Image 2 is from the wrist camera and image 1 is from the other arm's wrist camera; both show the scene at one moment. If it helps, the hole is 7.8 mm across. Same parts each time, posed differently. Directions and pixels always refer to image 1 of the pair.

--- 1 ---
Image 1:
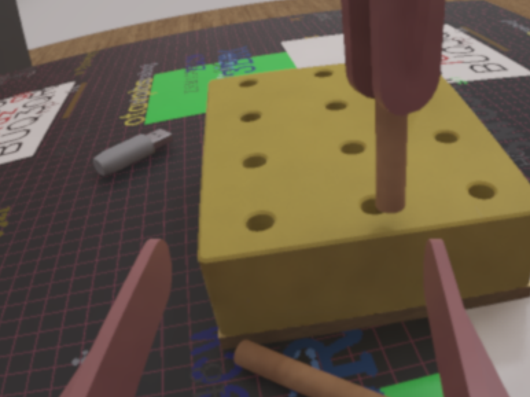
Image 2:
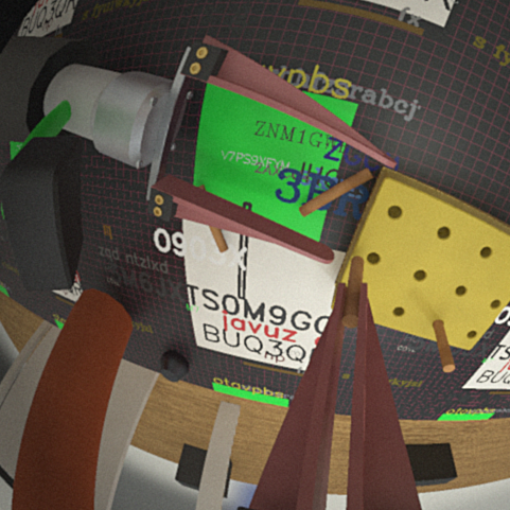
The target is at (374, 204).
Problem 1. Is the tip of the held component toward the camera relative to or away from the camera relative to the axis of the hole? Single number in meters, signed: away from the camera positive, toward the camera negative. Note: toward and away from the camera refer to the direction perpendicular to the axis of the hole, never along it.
-0.008
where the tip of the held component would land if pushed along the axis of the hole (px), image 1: (390, 223)

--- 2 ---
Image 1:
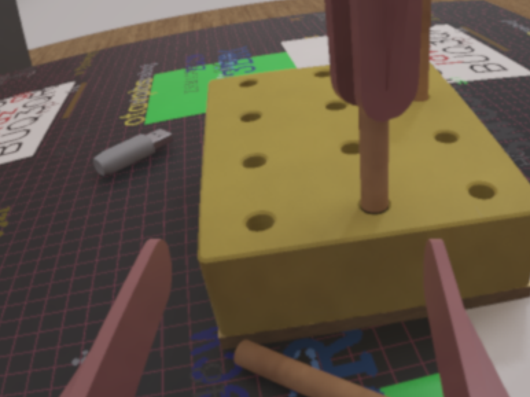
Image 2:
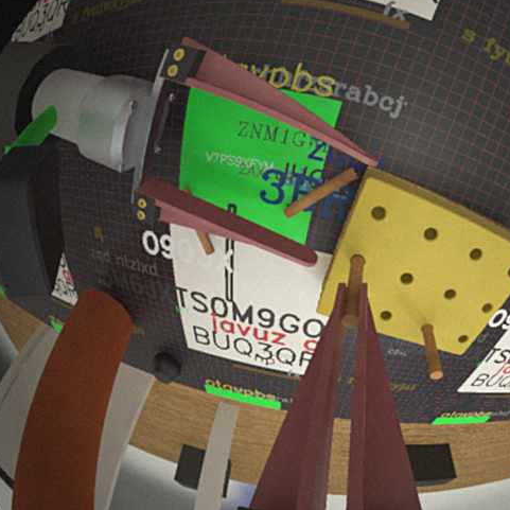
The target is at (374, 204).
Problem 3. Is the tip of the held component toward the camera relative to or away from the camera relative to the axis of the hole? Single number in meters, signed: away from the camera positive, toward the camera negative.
0.000
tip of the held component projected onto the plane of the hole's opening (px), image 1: (374, 204)

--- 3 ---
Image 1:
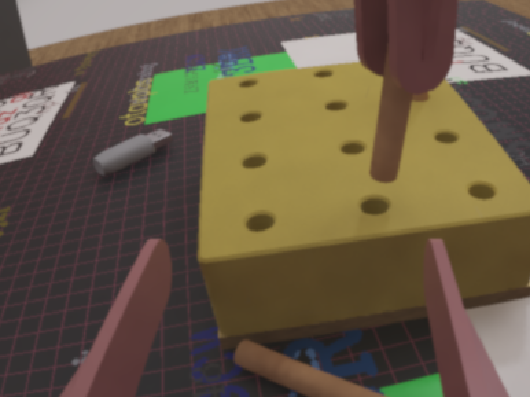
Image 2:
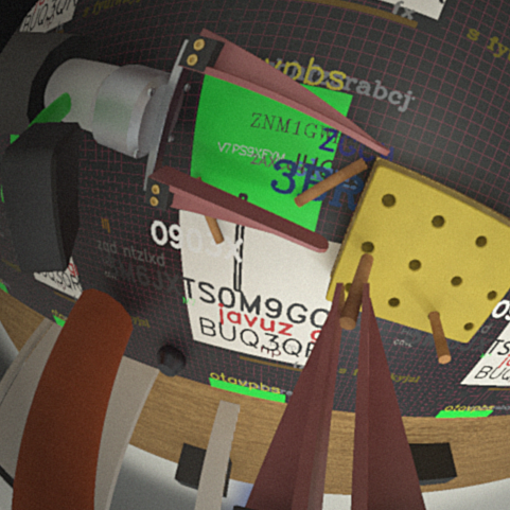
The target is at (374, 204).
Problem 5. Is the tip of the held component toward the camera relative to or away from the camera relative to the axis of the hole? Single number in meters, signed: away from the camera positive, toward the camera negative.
0.002
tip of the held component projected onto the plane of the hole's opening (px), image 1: (383, 200)

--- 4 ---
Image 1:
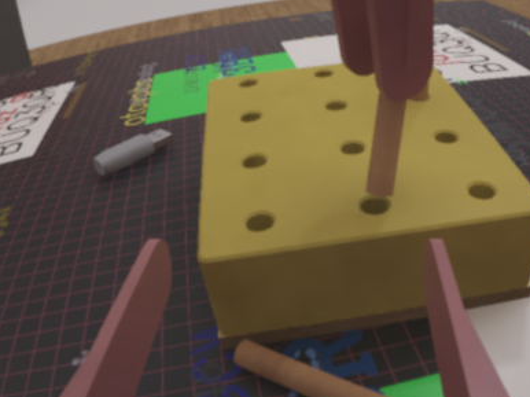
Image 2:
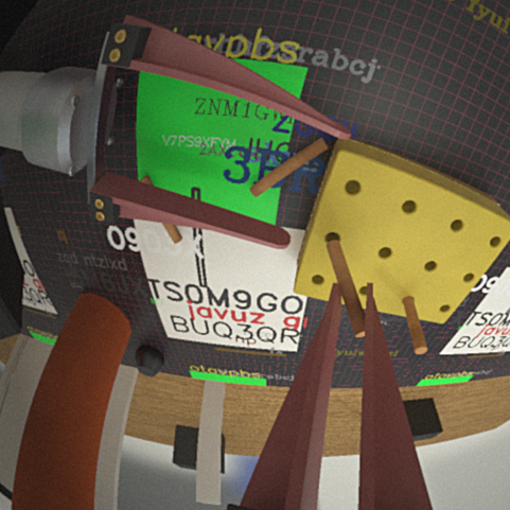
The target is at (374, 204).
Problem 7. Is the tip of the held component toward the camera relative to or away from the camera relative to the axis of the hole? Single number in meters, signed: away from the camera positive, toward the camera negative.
0.001
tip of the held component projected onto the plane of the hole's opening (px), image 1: (379, 202)

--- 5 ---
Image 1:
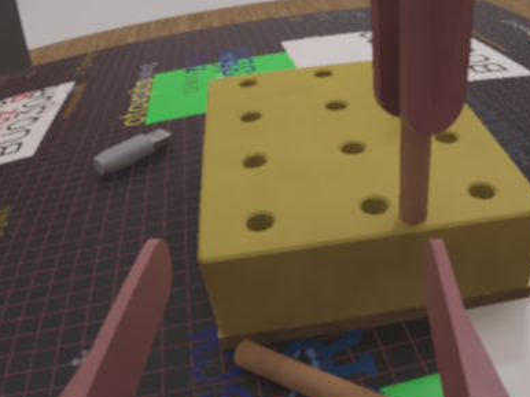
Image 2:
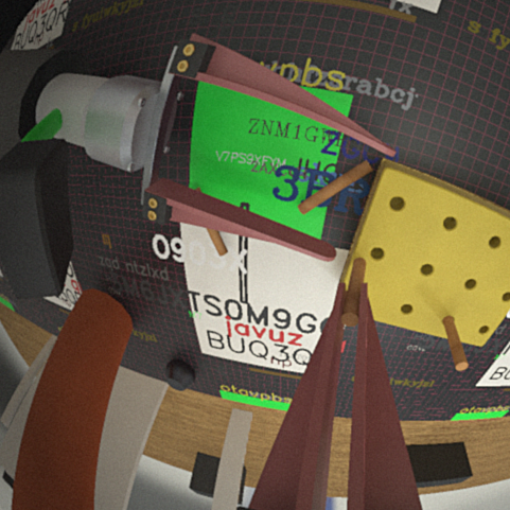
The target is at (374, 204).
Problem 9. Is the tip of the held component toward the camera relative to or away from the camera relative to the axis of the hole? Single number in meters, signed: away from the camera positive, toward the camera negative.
-0.005
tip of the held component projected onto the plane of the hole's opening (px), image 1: (413, 216)

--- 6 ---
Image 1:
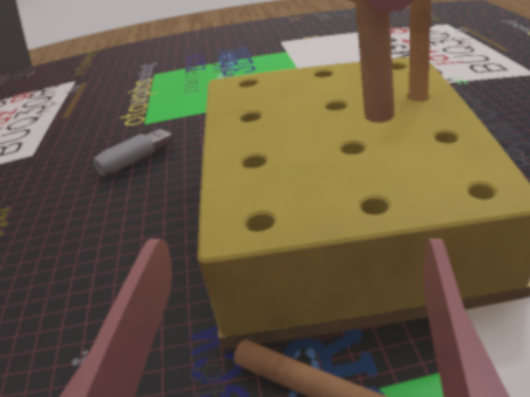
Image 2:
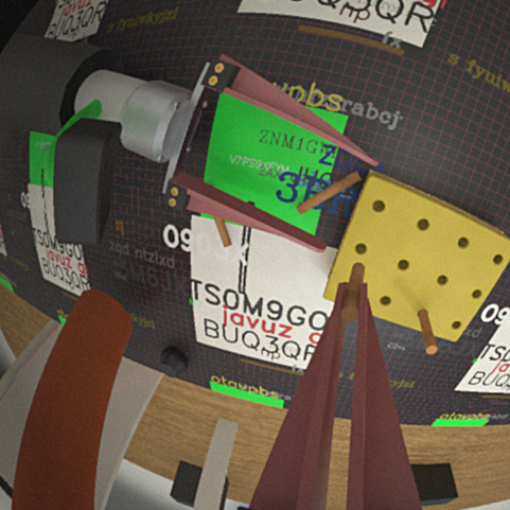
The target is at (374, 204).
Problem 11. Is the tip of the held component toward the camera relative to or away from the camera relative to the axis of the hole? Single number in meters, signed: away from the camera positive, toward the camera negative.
0.001
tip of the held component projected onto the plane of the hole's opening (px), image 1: (379, 202)
